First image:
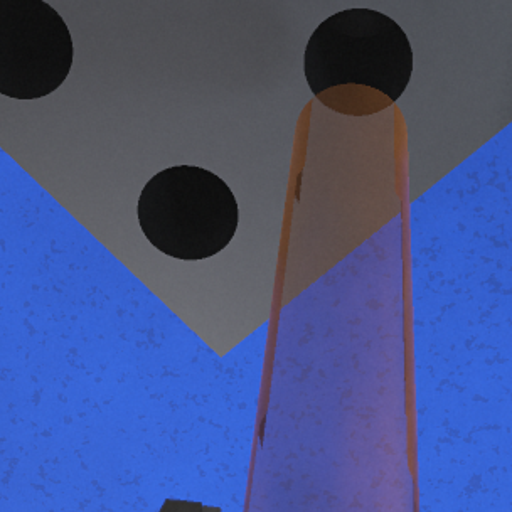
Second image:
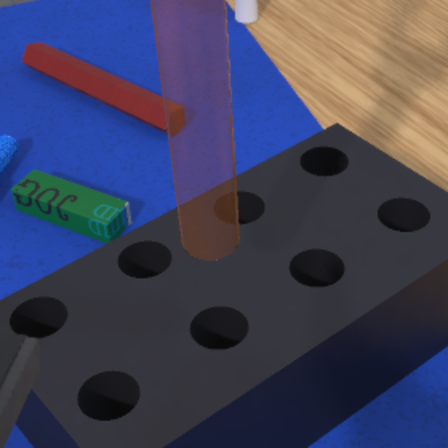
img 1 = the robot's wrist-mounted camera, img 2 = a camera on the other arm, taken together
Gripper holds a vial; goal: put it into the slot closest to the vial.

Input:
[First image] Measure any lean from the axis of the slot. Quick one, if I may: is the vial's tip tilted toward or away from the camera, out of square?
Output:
Toward
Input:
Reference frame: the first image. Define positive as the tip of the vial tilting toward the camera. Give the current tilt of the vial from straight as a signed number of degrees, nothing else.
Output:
4
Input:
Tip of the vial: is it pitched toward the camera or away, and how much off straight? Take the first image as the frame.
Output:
Toward, 4°
